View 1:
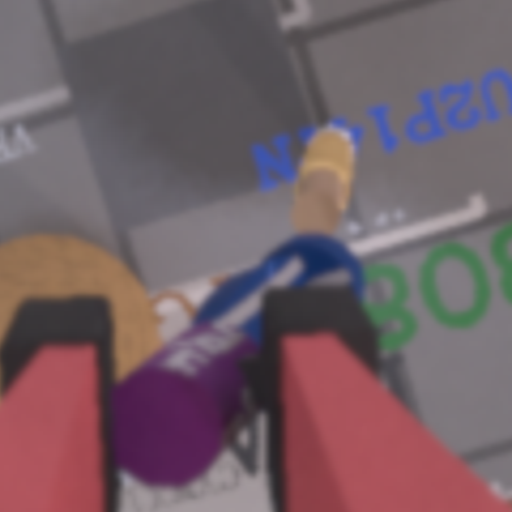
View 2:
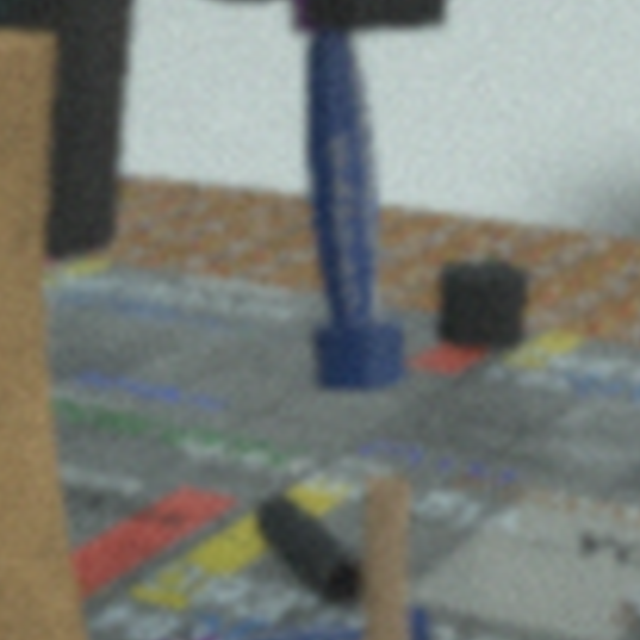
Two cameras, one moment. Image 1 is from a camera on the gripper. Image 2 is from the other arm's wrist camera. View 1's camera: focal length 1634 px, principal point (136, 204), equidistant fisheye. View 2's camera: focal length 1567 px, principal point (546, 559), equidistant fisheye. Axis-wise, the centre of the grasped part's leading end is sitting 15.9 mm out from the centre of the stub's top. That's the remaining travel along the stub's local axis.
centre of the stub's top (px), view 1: (315, 215)
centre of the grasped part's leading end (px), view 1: (314, 283)
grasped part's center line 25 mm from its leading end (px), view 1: (267, 328)
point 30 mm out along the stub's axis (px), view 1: (306, 253)
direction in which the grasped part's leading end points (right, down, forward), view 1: [0.29, -0.13, 0.95]
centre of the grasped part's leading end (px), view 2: (361, 382)
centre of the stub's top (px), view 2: (387, 482)
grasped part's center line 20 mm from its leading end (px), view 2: (347, 232)
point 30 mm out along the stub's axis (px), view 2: (392, 271)
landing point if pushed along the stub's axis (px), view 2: (359, 493)
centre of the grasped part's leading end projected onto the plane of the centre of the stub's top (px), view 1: (318, 261)
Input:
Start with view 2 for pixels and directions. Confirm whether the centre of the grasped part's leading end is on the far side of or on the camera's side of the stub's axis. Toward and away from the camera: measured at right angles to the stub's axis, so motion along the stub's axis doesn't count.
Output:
camera's side
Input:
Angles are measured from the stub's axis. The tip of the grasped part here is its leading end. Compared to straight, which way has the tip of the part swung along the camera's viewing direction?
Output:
Toward the camera
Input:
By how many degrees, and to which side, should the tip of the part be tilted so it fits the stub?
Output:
7° to the left
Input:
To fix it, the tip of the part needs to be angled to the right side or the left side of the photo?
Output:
It needs to be angled to the left side.
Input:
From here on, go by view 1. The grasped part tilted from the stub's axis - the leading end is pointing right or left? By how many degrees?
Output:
9 deg right
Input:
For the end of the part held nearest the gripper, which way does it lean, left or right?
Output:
left
